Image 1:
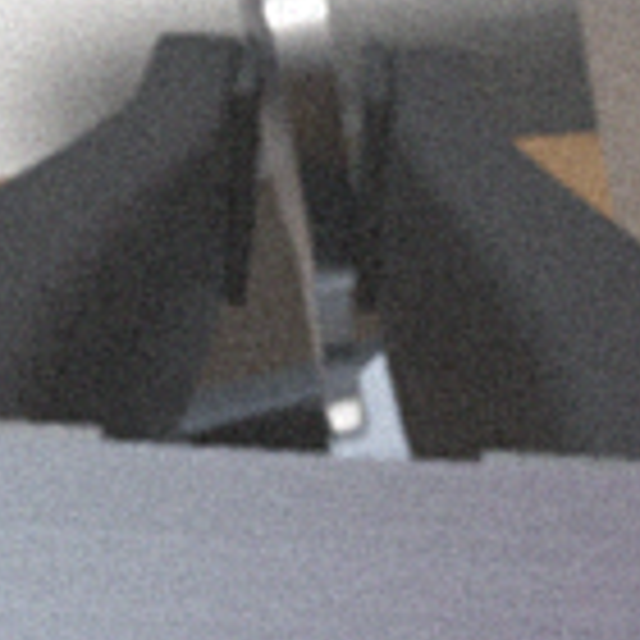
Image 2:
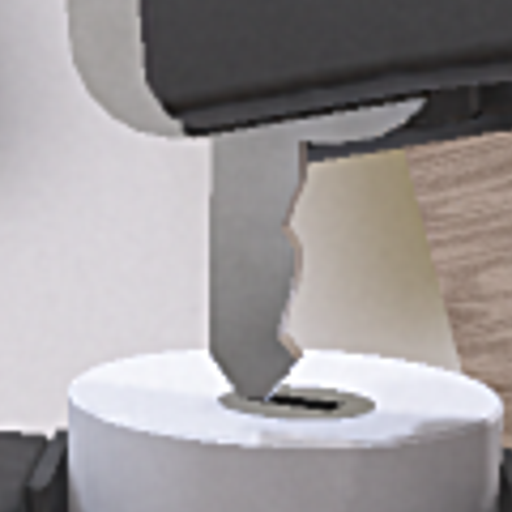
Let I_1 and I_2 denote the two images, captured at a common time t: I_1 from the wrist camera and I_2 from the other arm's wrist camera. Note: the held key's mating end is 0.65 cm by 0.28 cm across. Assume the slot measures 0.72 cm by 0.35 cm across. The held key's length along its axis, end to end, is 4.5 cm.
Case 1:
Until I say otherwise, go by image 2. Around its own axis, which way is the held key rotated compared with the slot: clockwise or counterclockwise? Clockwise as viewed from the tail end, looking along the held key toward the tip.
Counterclockwise

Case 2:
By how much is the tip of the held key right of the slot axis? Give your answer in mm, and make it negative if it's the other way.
-3.0

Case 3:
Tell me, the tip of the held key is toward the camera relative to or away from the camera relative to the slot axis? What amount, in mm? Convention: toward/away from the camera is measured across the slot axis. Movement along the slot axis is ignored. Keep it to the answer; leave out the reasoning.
Toward, 11.3 mm

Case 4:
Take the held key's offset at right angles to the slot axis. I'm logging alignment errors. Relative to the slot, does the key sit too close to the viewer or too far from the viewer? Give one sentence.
It sits too close to the viewer.

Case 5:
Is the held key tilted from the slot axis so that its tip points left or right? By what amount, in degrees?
Right, 1 deg

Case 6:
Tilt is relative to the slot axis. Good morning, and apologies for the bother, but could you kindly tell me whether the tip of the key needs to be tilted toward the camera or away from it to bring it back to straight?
Away

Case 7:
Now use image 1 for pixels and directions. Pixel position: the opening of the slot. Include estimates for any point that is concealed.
(494, 434)

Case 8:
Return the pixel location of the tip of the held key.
(350, 435)

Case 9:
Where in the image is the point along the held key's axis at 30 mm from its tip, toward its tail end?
(296, 107)

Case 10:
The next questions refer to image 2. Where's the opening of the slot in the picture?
(296, 402)

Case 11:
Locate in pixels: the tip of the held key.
(257, 395)

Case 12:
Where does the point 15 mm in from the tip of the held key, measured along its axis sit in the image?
(259, 188)

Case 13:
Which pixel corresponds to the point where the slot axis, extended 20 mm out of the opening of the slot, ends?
(307, 145)

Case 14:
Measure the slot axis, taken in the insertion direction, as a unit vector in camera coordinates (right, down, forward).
[-0.04, 0.96, 0.27]

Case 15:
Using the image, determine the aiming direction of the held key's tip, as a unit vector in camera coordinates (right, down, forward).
[-0.01, 0.97, 0.24]

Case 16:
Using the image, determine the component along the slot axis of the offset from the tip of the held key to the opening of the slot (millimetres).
2.9 mm

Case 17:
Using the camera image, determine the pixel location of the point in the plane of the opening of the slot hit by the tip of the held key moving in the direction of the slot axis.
(255, 434)

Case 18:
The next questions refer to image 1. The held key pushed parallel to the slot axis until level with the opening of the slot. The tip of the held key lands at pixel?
(355, 464)

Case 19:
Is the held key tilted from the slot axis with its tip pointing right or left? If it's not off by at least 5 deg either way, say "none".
none
